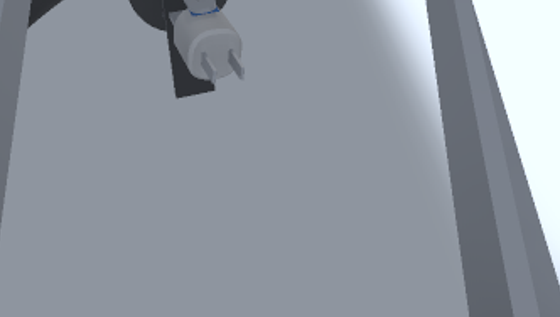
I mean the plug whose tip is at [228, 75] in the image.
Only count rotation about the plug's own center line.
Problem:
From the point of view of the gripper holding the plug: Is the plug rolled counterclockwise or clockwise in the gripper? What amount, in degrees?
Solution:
Counterclockwise, 9°
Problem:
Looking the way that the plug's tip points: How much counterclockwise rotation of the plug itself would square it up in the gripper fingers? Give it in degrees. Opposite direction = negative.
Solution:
-9
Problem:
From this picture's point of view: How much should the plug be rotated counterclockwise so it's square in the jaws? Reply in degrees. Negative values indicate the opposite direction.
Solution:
9
